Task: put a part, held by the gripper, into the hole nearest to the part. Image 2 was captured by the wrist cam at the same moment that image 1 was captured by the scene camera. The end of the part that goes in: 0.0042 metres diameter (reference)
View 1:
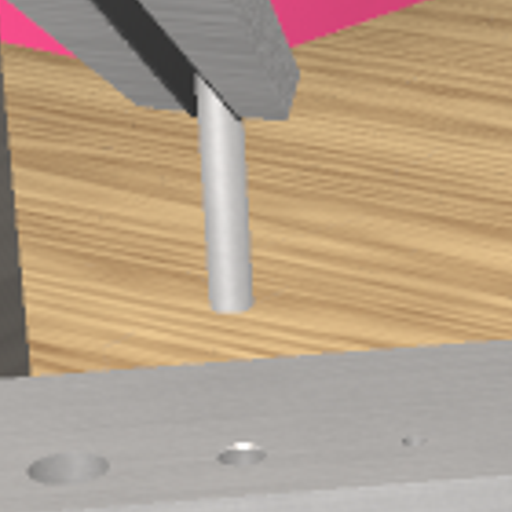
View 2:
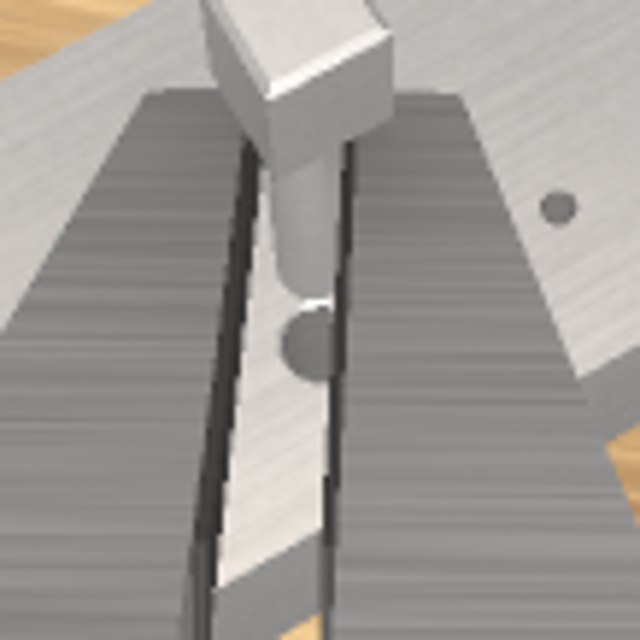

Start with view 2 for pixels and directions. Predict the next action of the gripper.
It's lined up and straight, so guide it straight in.
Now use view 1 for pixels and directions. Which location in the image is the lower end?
(231, 305)
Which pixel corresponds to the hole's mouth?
(241, 454)
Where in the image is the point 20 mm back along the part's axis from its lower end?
(219, 102)
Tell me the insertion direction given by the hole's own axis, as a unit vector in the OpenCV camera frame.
[0.05, 0.88, 0.47]
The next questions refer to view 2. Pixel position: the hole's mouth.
(320, 342)
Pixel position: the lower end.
(313, 263)
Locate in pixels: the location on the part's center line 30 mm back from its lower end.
(299, 65)
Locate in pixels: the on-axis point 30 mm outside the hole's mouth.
(309, 175)
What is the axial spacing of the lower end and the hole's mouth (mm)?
16 mm
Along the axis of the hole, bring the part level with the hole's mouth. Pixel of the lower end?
(319, 344)
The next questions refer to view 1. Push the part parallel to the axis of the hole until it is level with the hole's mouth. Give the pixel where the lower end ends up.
(240, 455)
